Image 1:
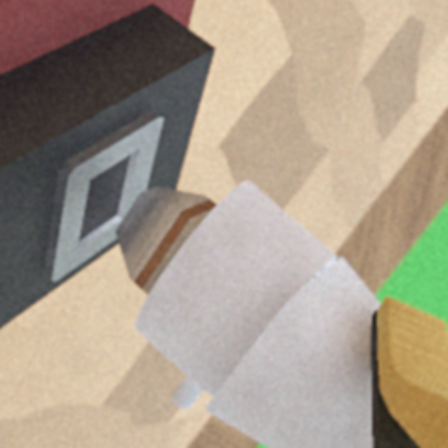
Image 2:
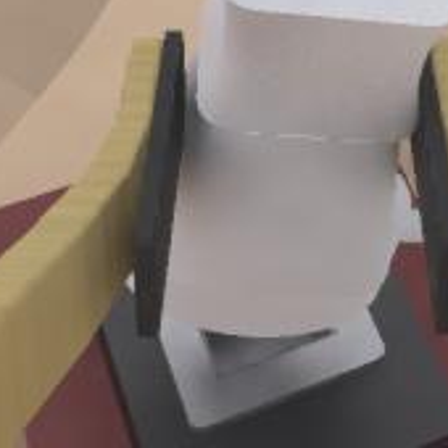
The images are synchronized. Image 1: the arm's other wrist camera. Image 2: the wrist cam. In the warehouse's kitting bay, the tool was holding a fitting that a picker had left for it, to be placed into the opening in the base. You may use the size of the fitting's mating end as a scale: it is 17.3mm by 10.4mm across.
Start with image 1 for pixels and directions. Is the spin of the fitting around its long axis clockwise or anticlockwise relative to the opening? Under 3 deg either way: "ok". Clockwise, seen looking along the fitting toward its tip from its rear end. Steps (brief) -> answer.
Across its tip, its midline runs from [123, 227] to [148, 189]
Matched to the opening, that would run from [130, 224] to [142, 192]
So it's rolled about 22° clockwise
So: clockwise
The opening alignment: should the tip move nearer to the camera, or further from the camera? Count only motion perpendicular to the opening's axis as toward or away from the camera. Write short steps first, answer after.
Image 1: tip at [136, 208], opening at [107, 200]
Image 2: tip at [239, 313], opening at [263, 318]
Let g be the gap along the axis, d the offset away from image 1's camera, and s the offset downward in image 1
s ≈ -1.9 mm
In image 1 it looks 4.9 mm out along the axis: 0.92 g + 0.39 d = 4.9
In image 2 it looks 0.2 mm out along the axis: 0.41 g + 0.83 d - 0.39 s = 0.2
Solving: g = 7.1 mm, d = -4.2 mm
So: further
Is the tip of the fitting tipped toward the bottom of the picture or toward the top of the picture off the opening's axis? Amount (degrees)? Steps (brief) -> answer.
Tip at [136, 208]
50 mm back along its center line: [345, 391]
If it were straight, that would be at [356, 376]
The difference has a component of 18.6 px toward the bottom of the picture
At about 5.83 px/mm, that's 18.6 / 5.83 = 3.2 mm
Its rear end leans asin(3.2 / 50) = 4° that way, so its tip points toward the top of the picture
So: 4 deg up
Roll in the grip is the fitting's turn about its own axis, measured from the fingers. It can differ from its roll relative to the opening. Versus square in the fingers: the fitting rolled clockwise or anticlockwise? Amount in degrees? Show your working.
Across its tip, its midline runs from [123, 227] to [148, 189]
Square in the fingers, that would run from [123, 227] to [149, 189]
So it's rolled about 0°
So: 0 deg
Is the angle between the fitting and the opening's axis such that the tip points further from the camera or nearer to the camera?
nearer
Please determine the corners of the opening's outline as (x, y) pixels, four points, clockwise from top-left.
[92, 180], [134, 154], [120, 217], [80, 245]
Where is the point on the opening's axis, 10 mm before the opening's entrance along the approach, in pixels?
[148, 231]
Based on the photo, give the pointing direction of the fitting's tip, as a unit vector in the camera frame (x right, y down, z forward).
[-0.76, -0.64, 0.10]
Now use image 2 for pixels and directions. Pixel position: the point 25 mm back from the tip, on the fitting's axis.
[263, 225]
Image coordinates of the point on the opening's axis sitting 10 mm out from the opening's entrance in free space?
[266, 288]
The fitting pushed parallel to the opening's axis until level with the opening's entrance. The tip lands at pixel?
[237, 334]
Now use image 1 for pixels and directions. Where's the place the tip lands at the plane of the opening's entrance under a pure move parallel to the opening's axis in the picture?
[106, 186]
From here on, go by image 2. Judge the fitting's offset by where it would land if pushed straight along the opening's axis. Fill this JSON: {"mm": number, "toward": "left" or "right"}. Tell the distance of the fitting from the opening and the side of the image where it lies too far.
{"mm": 3.6, "toward": "left"}
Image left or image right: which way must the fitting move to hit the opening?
Image right
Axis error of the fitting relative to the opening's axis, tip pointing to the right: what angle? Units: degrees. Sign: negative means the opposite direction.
-5
